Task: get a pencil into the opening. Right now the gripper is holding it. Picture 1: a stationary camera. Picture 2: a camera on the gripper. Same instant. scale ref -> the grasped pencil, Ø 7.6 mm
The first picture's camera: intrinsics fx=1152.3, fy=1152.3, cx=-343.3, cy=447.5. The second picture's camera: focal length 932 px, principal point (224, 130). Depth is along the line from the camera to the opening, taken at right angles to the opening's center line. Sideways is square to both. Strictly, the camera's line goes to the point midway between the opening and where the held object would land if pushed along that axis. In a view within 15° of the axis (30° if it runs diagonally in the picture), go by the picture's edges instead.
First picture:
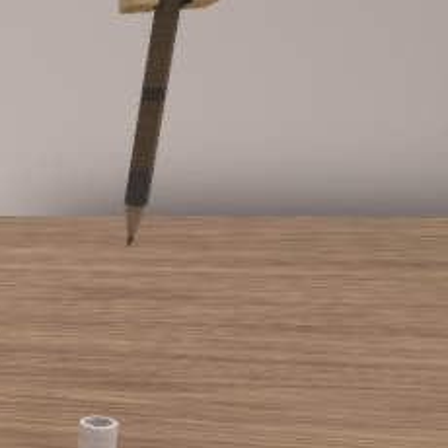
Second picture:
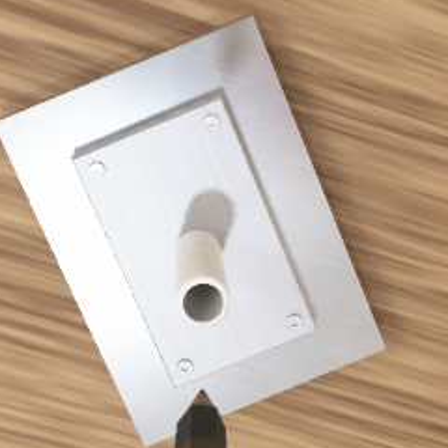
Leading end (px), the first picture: (129, 246)
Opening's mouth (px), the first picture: (98, 421)
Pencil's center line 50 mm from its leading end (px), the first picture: (153, 94)
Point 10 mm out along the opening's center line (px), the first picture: (100, 396)
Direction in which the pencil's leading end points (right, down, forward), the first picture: [0.03, 0.89, 0.46]
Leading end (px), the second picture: (202, 391)
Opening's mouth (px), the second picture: (203, 303)
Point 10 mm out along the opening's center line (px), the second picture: (204, 318)
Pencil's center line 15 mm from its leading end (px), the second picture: (201, 426)
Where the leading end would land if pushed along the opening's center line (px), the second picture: (191, 262)
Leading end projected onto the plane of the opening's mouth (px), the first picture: (114, 431)
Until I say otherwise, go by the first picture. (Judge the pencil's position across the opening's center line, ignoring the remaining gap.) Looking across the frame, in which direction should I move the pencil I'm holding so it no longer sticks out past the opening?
To the left.
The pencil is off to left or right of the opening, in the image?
Right
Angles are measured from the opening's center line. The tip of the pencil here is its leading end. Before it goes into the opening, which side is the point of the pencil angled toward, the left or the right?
It's angled toward the left.
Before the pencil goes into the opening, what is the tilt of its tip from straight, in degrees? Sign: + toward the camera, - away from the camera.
-5°
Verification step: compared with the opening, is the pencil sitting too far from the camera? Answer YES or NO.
NO
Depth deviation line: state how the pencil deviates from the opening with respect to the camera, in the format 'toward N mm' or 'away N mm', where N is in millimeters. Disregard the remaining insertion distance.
toward 8.9 mm
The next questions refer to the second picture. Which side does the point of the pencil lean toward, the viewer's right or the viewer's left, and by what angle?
The viewer's right, 2°
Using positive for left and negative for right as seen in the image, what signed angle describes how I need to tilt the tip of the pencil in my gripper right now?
2°
